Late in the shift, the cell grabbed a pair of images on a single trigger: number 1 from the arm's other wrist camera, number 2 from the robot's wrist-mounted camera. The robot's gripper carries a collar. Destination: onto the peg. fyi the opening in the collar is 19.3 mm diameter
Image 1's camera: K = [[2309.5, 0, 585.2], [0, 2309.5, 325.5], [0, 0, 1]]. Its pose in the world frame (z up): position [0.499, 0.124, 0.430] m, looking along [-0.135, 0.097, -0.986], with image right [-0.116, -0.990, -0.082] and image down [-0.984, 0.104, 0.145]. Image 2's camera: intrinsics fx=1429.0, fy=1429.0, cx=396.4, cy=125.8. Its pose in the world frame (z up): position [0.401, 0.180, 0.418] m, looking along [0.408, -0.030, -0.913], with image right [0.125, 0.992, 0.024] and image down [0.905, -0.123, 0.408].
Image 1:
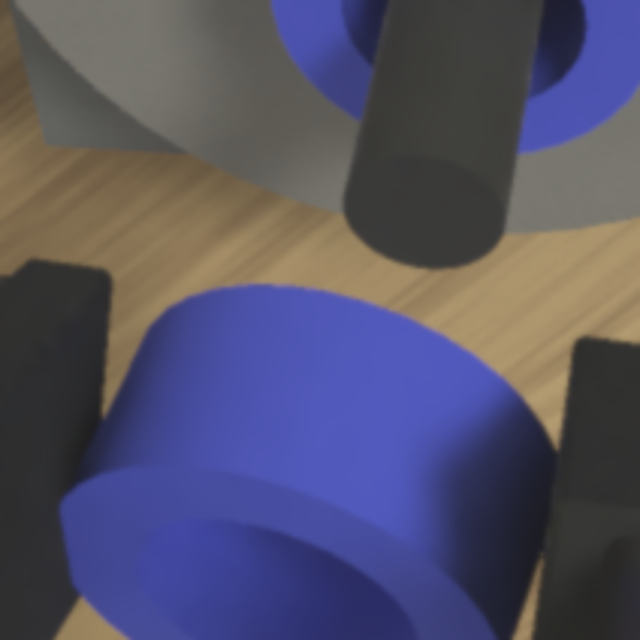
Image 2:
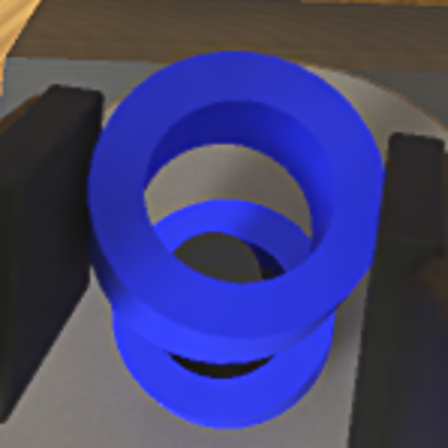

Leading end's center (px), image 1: (350,427)
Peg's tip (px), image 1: (424,213)
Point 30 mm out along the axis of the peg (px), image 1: (355,556)
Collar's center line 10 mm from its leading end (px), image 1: (299,549)
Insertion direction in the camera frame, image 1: [0.10, -0.75, 0.65]
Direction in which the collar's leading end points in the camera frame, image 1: [0.27, -0.76, 0.59]
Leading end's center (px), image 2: (225,227)
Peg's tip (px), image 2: (212,279)
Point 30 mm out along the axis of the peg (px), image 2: (190,225)
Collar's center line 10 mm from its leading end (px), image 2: (236,202)
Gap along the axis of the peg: 17.8 mm
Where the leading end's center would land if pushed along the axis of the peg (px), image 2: (235,258)
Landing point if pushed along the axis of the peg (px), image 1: (390,236)
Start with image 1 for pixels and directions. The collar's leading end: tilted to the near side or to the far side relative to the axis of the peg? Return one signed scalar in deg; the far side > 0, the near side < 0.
-5
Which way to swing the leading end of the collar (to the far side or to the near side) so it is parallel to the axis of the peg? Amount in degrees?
Far side, 5°
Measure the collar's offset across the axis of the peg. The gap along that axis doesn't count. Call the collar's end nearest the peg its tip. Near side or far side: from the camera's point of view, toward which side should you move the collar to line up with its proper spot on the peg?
Near side
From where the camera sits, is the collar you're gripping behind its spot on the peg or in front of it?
Behind
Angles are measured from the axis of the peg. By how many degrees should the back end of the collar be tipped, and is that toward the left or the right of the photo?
9°, toward the right.
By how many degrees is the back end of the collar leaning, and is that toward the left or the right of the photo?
9°, toward the left.
